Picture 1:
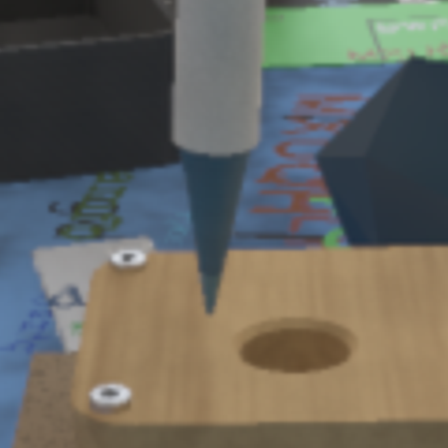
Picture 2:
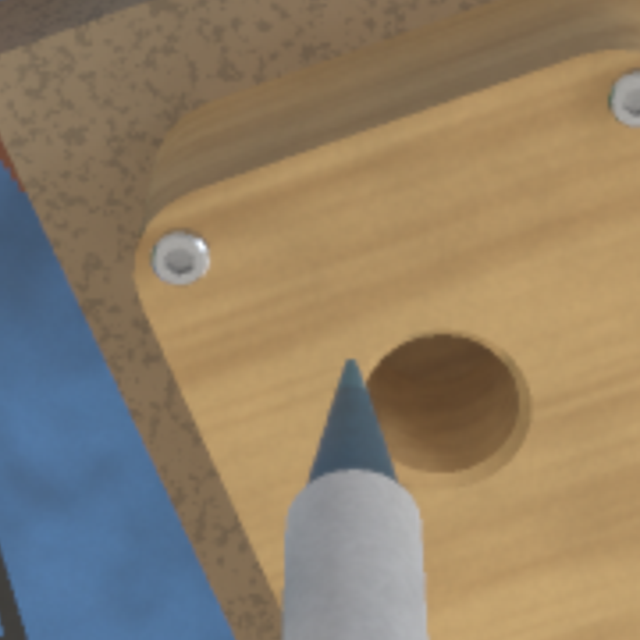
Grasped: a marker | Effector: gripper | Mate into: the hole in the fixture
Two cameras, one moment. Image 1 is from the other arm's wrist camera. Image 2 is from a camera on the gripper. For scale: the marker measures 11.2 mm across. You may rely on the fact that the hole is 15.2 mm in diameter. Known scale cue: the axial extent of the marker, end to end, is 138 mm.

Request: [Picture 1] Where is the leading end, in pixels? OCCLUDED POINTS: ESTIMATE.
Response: [209, 313]
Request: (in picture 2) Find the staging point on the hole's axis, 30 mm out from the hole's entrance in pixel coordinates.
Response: [453, 586]
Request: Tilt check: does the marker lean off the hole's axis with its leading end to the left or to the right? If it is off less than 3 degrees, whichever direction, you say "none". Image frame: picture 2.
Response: none
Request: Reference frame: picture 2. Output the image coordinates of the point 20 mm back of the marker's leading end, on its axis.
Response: [352, 490]
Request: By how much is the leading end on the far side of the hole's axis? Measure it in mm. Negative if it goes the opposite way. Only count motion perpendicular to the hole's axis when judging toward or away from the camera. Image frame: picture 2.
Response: -9.2
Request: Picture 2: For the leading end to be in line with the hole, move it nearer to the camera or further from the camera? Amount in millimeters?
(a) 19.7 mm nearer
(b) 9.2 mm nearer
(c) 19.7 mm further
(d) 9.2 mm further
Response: d
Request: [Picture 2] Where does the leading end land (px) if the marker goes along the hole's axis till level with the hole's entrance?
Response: [351, 328]
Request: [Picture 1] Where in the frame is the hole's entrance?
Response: [294, 344]
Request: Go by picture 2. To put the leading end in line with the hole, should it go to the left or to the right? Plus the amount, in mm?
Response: 8.3 mm right
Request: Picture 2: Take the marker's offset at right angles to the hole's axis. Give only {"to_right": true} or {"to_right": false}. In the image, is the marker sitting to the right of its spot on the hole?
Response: {"to_right": false}
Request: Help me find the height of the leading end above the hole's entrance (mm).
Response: 7.1
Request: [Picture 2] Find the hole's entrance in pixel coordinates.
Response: [441, 410]
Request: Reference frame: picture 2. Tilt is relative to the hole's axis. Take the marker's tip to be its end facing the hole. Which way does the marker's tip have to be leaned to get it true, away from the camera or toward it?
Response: Away
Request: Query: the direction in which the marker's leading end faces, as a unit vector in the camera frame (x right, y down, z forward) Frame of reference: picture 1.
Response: [-0.01, 0.94, 0.33]
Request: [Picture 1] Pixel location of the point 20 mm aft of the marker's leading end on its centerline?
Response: [214, 174]
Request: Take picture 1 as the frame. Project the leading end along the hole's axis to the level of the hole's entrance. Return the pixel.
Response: [211, 361]
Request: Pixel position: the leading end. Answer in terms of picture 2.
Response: [351, 363]
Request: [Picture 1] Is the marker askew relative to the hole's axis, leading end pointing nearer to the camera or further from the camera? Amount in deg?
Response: 1 degree further
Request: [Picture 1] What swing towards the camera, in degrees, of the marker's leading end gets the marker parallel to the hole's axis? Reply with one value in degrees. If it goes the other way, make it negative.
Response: +1
